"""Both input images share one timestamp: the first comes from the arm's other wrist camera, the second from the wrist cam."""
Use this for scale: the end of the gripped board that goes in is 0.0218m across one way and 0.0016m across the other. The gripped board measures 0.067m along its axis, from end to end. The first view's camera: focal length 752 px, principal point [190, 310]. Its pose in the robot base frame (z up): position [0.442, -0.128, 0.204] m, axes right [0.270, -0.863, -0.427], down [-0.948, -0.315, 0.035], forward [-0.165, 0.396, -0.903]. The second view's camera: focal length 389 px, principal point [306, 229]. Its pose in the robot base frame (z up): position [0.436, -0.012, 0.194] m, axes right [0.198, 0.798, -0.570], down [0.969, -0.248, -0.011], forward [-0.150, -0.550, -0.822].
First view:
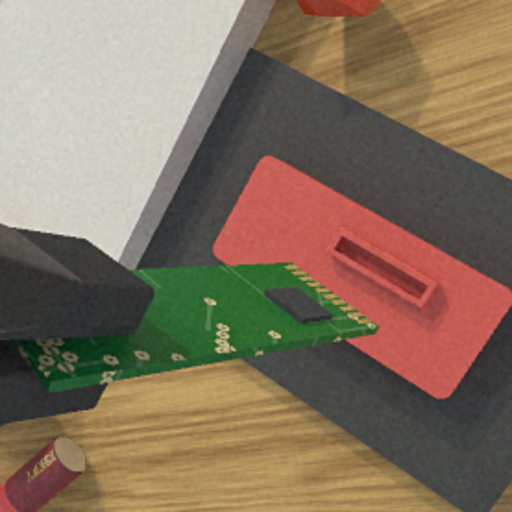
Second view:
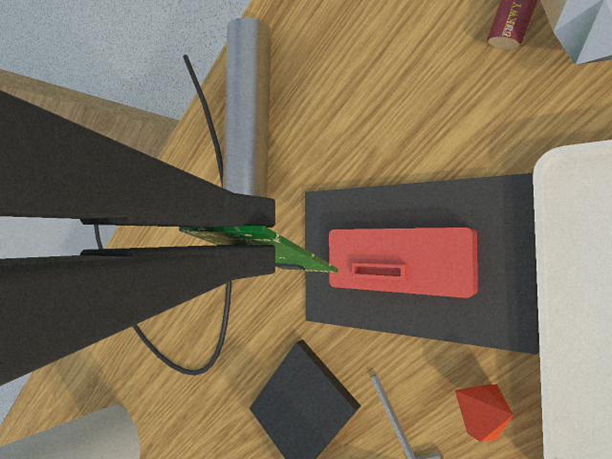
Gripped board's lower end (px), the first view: [332, 296]
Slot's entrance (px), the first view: [379, 267]
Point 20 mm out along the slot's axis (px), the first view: [361, 265]
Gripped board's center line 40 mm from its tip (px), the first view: [170, 313]
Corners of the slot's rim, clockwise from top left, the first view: [341, 235], [428, 286], [419, 300], [333, 249]
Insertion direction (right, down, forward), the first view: [0.43, -0.04, 0.90]
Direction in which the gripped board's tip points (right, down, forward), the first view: [0.71, -0.07, 0.70]
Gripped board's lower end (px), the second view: [310, 269]
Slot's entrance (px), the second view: [376, 271]
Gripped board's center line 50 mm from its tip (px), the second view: [252, 243]
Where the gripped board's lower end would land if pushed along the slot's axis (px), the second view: [368, 261]
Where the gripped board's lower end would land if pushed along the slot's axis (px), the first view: [386, 292]
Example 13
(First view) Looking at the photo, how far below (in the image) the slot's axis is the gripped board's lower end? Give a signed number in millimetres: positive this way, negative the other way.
6.1
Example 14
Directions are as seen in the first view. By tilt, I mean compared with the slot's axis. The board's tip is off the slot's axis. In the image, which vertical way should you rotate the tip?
Down
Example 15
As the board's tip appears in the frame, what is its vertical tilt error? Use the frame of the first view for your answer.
Tip tilted up
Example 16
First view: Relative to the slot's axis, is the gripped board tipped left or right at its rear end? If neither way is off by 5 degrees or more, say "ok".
Left
